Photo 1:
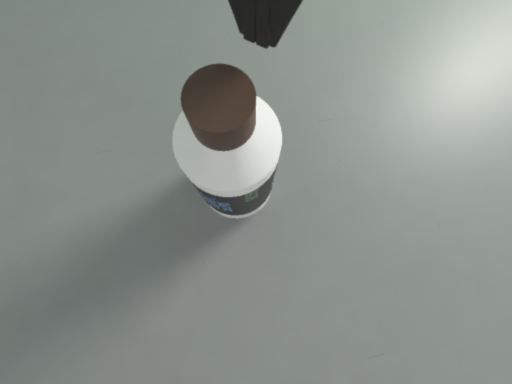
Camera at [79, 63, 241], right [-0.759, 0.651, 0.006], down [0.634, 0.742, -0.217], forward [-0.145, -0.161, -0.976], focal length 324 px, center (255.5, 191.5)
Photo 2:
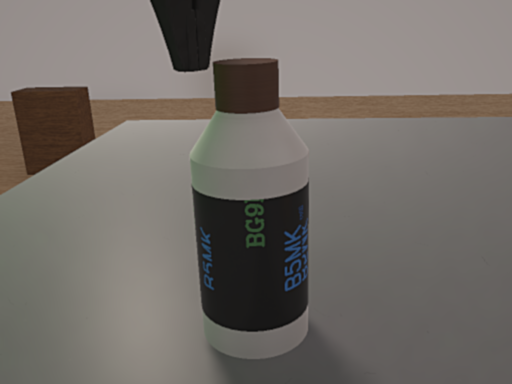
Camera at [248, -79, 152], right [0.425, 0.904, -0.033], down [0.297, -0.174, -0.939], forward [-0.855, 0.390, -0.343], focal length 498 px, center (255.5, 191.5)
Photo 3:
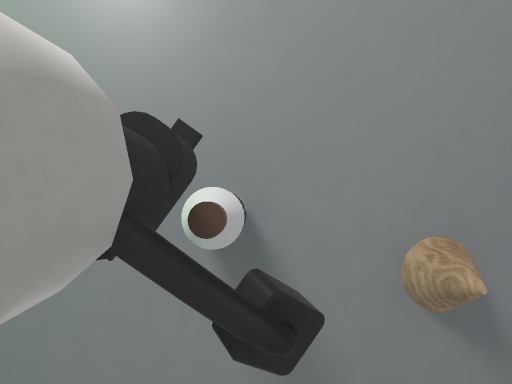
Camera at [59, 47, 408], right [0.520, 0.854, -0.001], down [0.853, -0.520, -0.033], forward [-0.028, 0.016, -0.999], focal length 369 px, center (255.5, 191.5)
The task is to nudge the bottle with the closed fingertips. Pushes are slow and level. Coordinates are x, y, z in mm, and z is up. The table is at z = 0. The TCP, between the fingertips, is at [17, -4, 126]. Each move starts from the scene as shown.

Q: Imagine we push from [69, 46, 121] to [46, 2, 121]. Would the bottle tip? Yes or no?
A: Yes

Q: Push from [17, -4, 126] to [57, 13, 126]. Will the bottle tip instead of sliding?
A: Yes.
